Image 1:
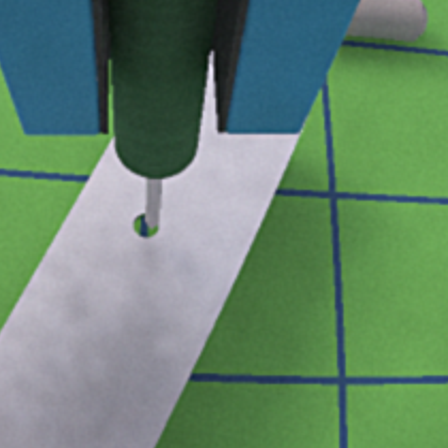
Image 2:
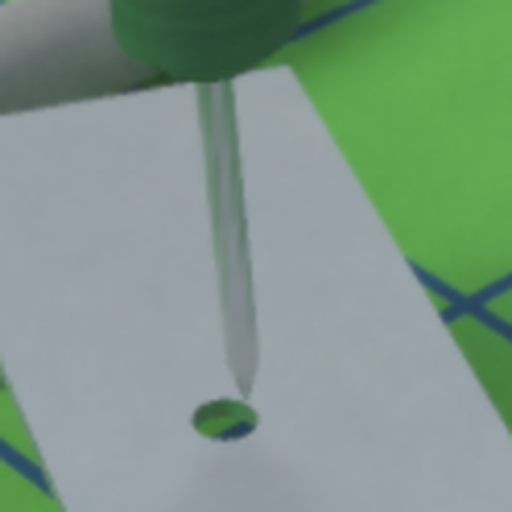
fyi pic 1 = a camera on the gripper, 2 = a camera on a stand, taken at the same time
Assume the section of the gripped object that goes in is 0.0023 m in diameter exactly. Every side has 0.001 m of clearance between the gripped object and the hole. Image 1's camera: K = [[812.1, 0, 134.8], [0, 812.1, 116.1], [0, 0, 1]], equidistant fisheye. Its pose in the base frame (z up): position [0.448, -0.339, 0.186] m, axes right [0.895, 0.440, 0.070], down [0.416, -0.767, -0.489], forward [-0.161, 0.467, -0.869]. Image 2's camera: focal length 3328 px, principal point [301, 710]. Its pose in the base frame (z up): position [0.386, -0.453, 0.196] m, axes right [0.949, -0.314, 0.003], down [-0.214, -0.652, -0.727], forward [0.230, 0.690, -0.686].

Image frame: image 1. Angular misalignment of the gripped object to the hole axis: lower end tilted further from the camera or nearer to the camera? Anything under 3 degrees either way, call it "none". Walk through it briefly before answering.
Lower end at [152, 228]
50 mm back along its center line: [160, 46]
If it were straight, that would be at [192, 58]
The difference has a component of 5.4 px further from the camera
At about 7.55 px/mm, that's 5.4 / 7.55 = 0.7 mm
Its top leans asin(0.7 / 50) = 1° that way, so its lower end points nearer to the camera
=> none
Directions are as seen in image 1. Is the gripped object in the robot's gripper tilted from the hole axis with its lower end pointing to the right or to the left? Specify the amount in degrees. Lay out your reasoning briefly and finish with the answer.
Lower end at [152, 228]
50 mm back along its center line: [160, 46]
If it were straight, that would be at [192, 58]
The difference has a component of 34.1 px to the left
At about 9.17 px/mm, that's 34.1 / 9.17 = 3.7 mm
Its top leans asin(3.7 / 50) = 4° that way, so its lower end points to the right
=> Right, 4 degrees
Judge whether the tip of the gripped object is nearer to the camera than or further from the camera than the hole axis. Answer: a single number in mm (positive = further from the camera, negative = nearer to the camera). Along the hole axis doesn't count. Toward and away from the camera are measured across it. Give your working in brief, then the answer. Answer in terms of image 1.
Image 1: lower end at [152, 228], hole at [146, 225]
Image 2: lower end at [246, 398], hole at [225, 419]
Let g be the gap along the axis, d the offset away from image 1's camera, and s the offset to the right in image 1
s ≈ 1.0 mm
In image 1 it looks -0.2 mm out along the axis: 0.38 g + 0.93 d - 0.01 s = -0.2
In image 2 it looks 1.3 mm out along the axis: 0.78 g + 0.54 d + 0.31 s = 1.3
Solving: g = 2.0 mm, d = -1.0 mm
=> -1.0
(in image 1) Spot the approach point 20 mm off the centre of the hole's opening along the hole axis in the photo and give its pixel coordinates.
[157, 174]
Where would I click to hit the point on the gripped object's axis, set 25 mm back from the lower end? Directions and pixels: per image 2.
[212, 73]
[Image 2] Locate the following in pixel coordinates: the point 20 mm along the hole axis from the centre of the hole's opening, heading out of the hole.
[220, 161]
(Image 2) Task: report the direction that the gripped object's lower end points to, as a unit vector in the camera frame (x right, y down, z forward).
[0.07, 0.71, 0.70]
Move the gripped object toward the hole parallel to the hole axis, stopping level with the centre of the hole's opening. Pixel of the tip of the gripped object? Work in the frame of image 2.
[246, 422]
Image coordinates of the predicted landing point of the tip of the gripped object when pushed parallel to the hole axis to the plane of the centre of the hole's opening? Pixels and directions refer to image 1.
[151, 232]
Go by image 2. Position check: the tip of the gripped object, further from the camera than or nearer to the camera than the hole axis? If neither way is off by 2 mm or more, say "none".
none
